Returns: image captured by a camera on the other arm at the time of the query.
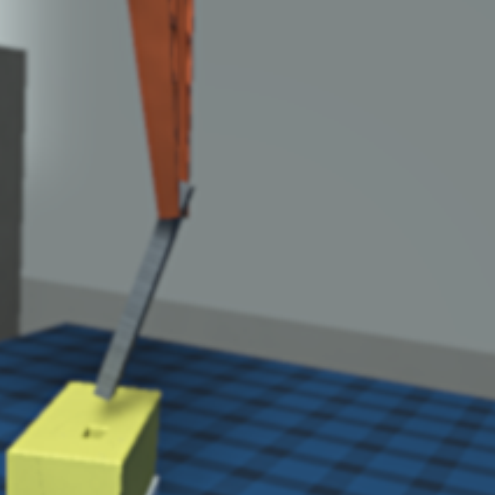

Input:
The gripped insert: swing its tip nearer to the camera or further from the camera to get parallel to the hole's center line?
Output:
Nearer
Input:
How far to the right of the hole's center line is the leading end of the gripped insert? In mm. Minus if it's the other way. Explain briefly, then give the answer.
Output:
Tip at (104, 393), hole at (94, 432)
Gap along the axis ≈ 8.0 mm
Pushed straight in, it lands at (103, 418)
Its miss has a component of 8.1 px to the right
Scale that way ≈ 3.31 px/mm
Offset = 8.1 / 3.31 = 2.4 mm
=> 2.4
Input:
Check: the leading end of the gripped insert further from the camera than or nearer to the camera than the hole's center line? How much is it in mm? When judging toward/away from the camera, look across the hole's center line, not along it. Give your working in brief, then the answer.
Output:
Tip at (104, 393), hole at (94, 432)
Gap along the axis ≈ 8.0 mm
Pushed straight in, it lands at (103, 418)
Its miss has a component of 14.5 px further from the camera
Scale that way ≈ 1.02 px/mm
Offset = 14.5 / 1.02 = 14.2 mm
=> 14.2 mm further
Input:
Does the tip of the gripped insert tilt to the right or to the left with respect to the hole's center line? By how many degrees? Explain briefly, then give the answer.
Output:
Tip at (104, 393)
50 mm back along its center line: (161, 242)
If it were straight, that would be at (113, 230)
The difference has a component of 49.0 px to the right
At about 3.42 px/mm, that's 49.0 / 3.42 = 14.3 mm
Its back end leans asin(14.3 / 50) = 17° that way, so its tip points to the left
=> 17° left
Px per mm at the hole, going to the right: 3.4
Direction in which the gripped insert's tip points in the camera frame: [-0.36, 0.88, 0.31]
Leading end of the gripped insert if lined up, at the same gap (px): (95, 406)
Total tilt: 17°
